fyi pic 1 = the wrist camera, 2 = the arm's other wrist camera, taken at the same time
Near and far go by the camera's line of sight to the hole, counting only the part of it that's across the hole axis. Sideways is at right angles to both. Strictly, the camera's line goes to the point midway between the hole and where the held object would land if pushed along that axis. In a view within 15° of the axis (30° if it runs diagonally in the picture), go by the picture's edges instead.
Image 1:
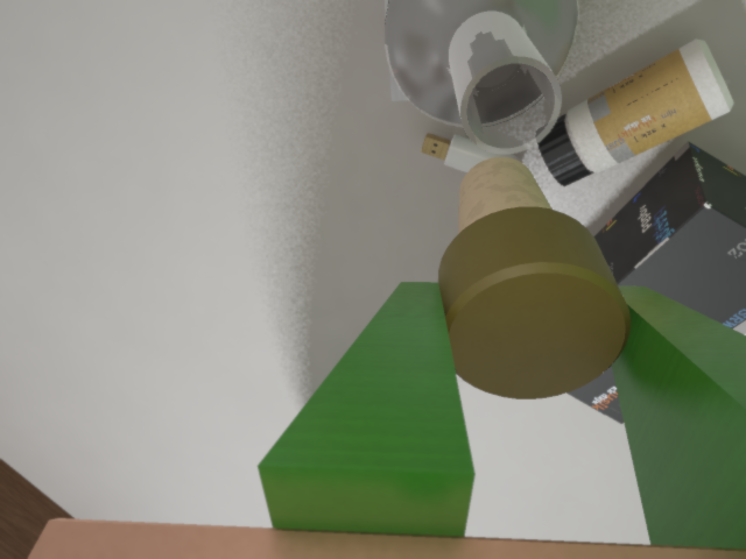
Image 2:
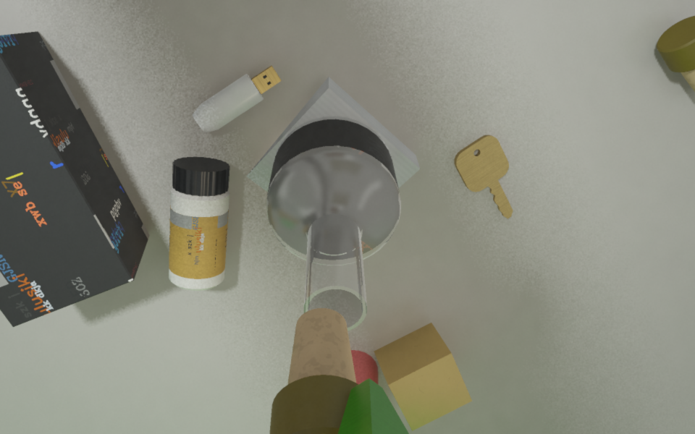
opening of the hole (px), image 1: (510, 108)
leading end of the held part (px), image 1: (496, 191)
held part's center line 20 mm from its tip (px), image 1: (509, 242)
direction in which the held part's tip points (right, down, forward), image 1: [0.07, -0.60, 0.80]
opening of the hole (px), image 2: (335, 310)
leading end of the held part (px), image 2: (321, 326)
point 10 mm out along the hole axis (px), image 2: (335, 330)
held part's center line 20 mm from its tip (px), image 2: (321, 377)
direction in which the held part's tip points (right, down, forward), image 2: [-0.04, -0.55, 0.84]
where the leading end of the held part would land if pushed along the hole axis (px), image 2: (322, 286)
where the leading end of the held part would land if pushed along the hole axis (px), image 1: (486, 153)
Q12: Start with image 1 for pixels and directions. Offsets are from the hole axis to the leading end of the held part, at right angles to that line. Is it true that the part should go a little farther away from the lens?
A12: No
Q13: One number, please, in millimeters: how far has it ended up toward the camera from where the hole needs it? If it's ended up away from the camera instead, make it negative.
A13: -8.5 mm
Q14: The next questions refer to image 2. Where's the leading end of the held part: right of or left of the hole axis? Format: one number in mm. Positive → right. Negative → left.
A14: -4.7
